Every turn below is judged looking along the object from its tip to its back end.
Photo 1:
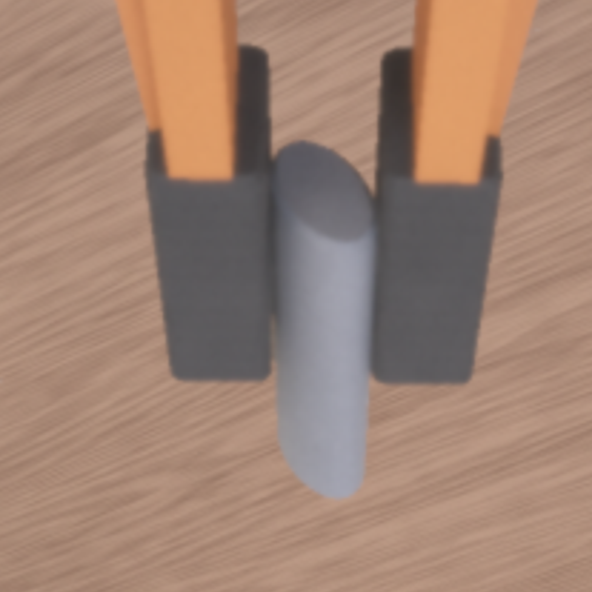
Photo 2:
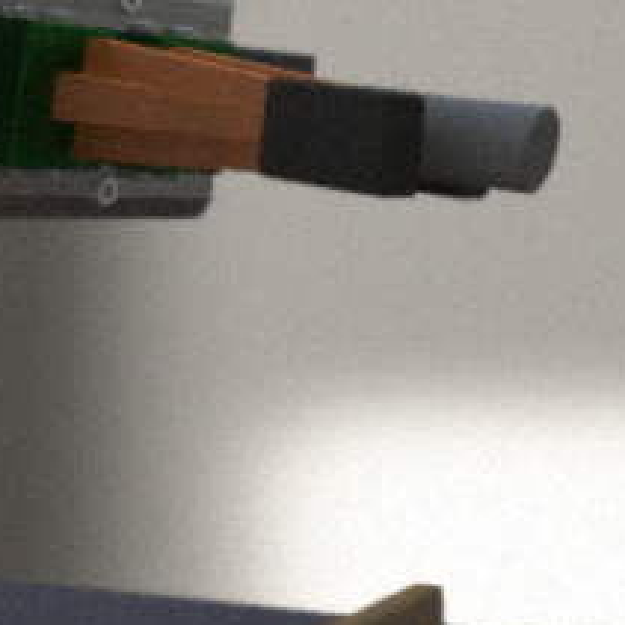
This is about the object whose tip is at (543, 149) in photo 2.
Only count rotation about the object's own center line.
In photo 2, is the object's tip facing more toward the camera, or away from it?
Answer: Toward
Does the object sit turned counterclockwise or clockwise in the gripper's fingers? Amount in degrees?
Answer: Clockwise, 25°
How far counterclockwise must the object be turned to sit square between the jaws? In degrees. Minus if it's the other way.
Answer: 25
